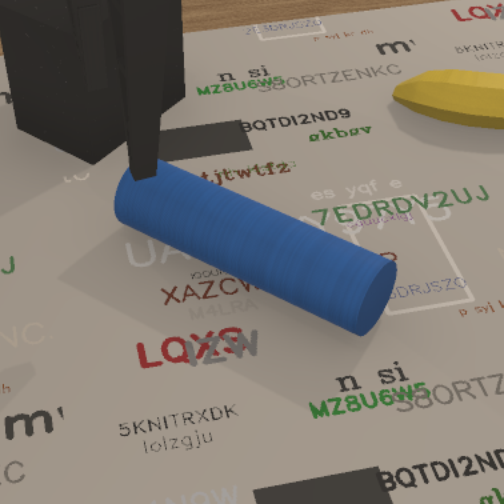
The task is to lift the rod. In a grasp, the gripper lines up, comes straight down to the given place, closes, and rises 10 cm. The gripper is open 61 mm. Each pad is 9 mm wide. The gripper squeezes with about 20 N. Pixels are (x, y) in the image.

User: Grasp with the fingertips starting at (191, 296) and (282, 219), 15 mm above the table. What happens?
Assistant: It's held firmly, and lifts cleanly.
